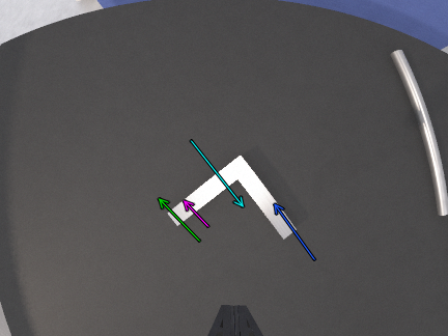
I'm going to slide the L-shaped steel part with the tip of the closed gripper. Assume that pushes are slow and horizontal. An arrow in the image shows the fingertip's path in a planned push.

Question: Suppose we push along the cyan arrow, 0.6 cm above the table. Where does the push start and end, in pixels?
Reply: From (191, 140) to (242, 206)

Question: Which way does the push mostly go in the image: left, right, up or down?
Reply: down

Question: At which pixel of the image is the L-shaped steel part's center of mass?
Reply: (235, 196)

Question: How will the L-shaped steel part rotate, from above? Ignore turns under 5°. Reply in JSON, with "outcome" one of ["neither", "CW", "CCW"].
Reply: {"outcome": "neither"}
